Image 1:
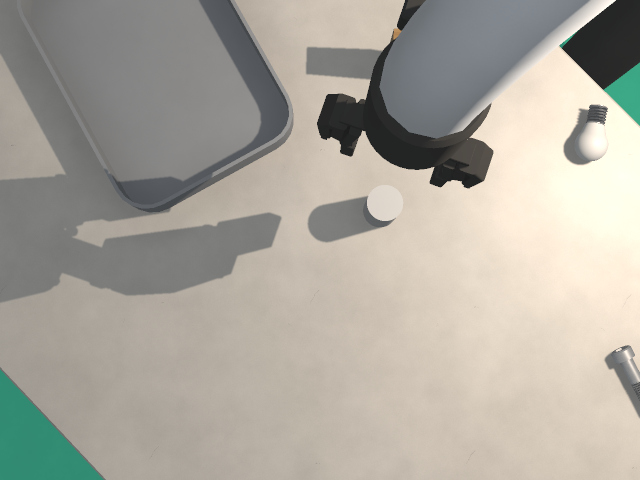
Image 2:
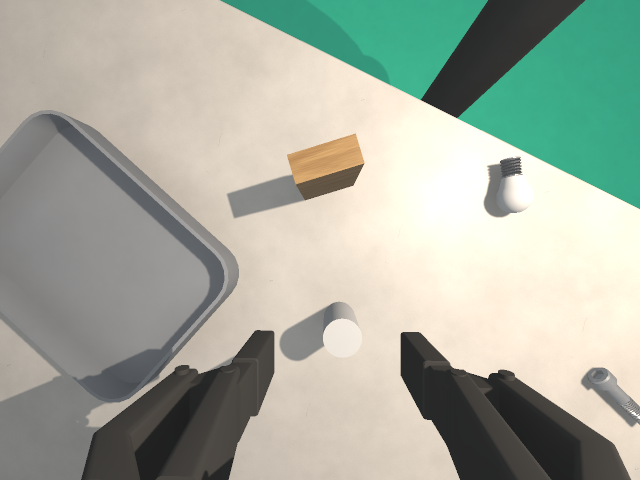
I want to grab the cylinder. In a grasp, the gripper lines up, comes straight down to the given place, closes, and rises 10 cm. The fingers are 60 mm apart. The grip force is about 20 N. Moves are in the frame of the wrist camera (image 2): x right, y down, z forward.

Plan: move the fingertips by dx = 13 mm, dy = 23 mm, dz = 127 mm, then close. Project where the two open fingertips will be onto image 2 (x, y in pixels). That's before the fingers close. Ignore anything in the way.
(309, 323) and (375, 324)

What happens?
It's held firmly, and lifts cleanly.

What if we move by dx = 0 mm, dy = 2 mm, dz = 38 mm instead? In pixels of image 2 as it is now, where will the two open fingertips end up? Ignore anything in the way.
(284, 332) and (383, 333)

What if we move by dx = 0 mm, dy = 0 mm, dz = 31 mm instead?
(282, 332) and (385, 333)

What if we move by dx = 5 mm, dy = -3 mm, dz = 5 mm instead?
(286, 342) and (408, 344)

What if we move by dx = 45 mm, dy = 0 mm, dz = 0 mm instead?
(367, 352) and (494, 354)

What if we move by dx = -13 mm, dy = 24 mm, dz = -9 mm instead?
(242, 414) and (376, 416)

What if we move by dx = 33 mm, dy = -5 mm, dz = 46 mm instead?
(338, 317) and (432, 318)

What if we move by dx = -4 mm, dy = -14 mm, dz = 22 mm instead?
(273, 312) and (381, 313)
